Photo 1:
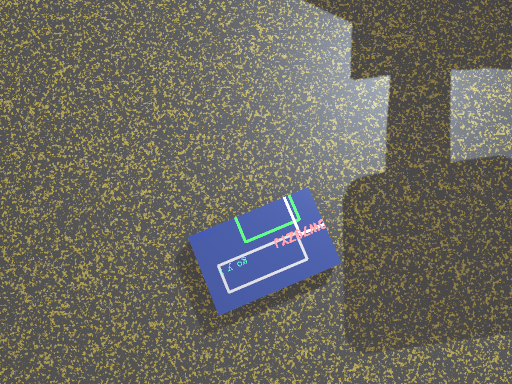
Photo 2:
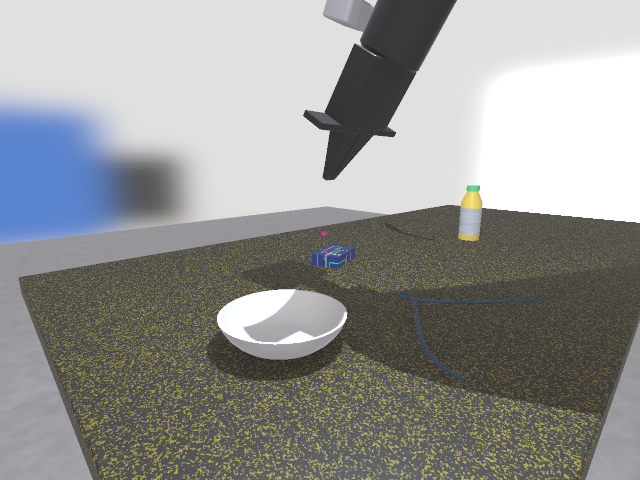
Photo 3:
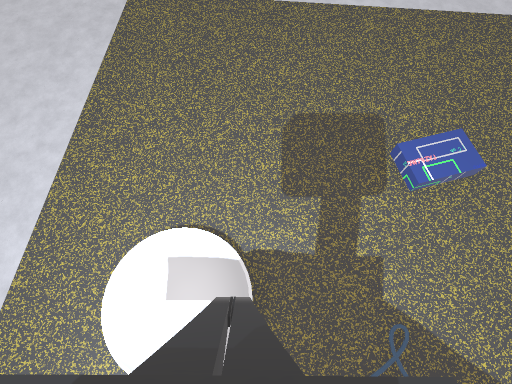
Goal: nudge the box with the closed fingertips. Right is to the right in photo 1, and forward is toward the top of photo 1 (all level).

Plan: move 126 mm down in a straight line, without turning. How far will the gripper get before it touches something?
All the way
